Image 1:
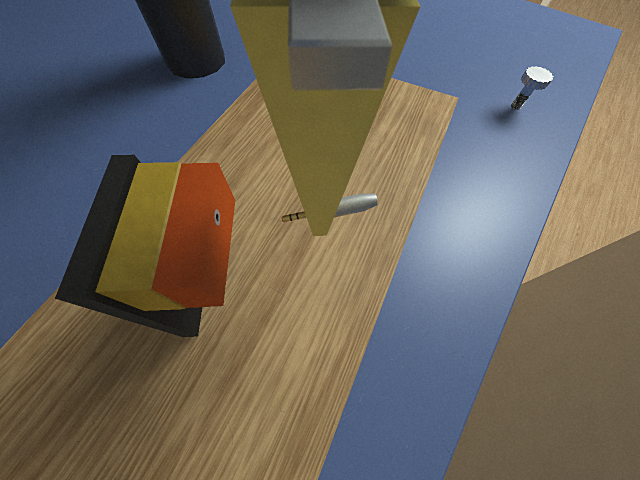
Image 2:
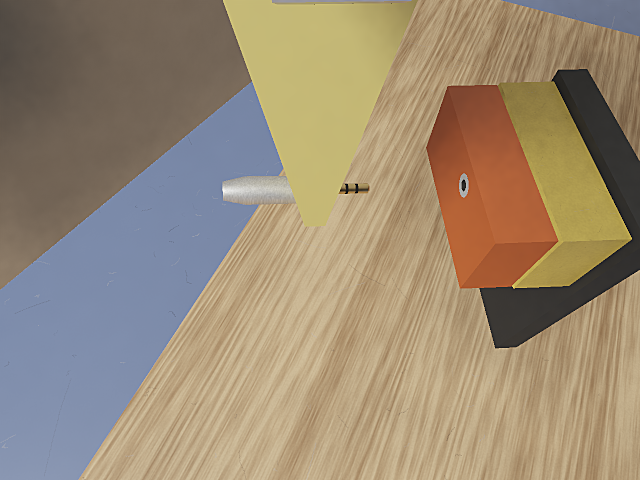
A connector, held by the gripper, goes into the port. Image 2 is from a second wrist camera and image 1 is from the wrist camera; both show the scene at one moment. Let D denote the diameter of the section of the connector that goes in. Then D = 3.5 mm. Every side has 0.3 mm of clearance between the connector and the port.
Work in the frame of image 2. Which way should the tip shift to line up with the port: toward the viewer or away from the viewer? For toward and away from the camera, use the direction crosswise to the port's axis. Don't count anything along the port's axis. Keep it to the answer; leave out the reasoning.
toward

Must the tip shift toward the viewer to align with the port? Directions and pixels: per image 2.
yes

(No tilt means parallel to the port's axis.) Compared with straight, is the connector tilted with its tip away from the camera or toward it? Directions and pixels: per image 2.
It's tilted with its tip away from the camera.
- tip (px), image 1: (282, 219)
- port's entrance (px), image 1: (217, 217)
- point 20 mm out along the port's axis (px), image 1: (256, 216)
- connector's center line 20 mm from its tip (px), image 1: (320, 211)
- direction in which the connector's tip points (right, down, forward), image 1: [-0.98, 0.20, 0.06]
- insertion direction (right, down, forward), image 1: [-1.00, 0.04, -0.04]
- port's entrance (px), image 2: (463, 185)
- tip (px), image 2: (368, 188)
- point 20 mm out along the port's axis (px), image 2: (406, 187)
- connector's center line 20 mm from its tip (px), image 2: (311, 189)
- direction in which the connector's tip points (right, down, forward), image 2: [0.97, -0.05, 0.23]
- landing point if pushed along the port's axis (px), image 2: (461, 185)
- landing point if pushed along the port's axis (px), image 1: (218, 221)

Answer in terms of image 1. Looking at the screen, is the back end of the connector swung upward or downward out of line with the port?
upward

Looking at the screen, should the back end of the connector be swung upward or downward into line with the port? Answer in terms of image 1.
downward
